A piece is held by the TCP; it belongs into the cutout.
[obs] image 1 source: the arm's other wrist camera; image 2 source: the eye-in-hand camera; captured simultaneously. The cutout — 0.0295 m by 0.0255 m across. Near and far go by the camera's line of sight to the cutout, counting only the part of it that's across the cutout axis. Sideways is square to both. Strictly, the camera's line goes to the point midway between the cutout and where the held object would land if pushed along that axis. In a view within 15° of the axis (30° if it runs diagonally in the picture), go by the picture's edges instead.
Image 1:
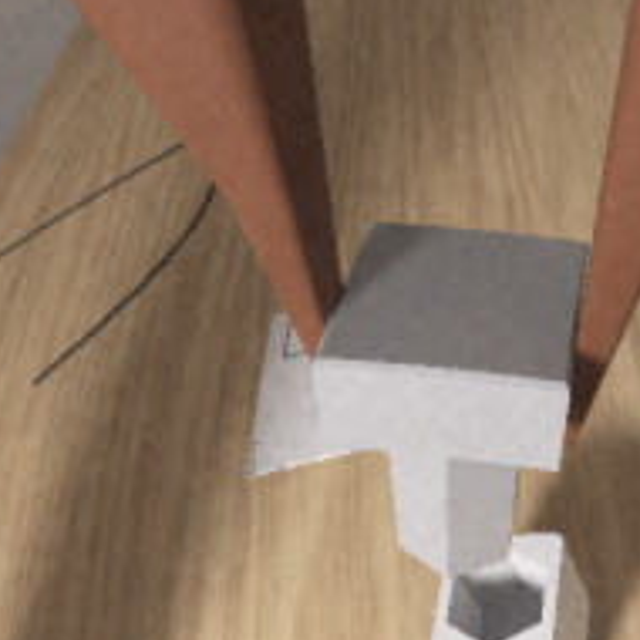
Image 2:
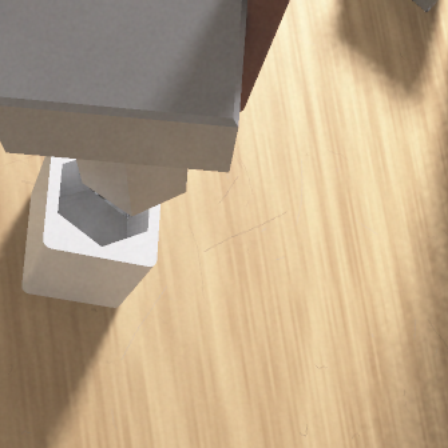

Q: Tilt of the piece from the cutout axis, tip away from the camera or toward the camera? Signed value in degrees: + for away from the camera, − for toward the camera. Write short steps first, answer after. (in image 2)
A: Tip at (136, 158)
50 mm back along its center line: (126, 52)
If it were straight, that would be at (211, 34)
The difference has a component of 52.6 px toward the camera
At about 4.4 px/mm, that's 52.6 / 4.4 = 12.0 mm
Its tail end leans asin(12.0 / 50) = 14° that way, so its tip points away from the camera
Answer: +14
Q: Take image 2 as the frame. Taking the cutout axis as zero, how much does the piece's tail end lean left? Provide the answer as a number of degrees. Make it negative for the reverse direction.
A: +13
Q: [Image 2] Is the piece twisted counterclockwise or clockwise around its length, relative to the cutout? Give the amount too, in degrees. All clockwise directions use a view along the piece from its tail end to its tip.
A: 0°
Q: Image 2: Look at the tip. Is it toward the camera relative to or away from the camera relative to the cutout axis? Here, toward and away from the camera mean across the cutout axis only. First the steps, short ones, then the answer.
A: Image 2: tip at (136, 158), cutout at (105, 197)
Image 1: tip at (458, 526), cutout at (496, 596)
Let g be the gap along the axis, d the offset away from image 2's camera, and s the offset to the right in image 2
s ≈ 1.9 mm
In image 2 it looks 12.0 mm out along the axis: 0.48 g + 0.88 d - 0.01 s = 12.0
In image 1 it looks 18.2 mm out along the axis: 0.51 g - 0.43 d + 0.75 s = 18.2
Solving: g = 30.4 mm, d = -2.9 mm
Answer: toward
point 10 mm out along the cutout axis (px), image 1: (484, 579)
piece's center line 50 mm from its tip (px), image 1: (459, 369)
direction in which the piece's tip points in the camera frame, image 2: [-0.05, 0.09, 0.99]
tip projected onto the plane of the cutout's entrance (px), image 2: (106, 210)
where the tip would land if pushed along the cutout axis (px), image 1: (496, 583)
